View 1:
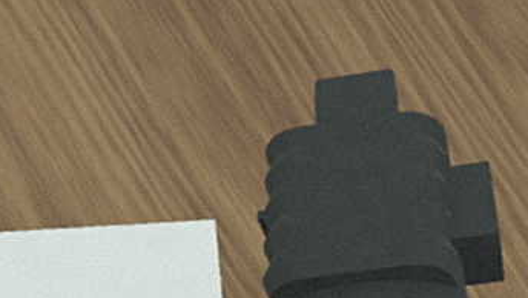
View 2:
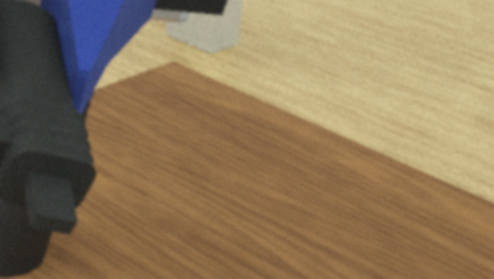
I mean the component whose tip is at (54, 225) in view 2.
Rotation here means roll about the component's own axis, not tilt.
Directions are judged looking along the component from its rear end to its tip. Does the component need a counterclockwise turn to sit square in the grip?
no
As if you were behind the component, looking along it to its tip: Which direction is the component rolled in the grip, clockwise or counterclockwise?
counterclockwise
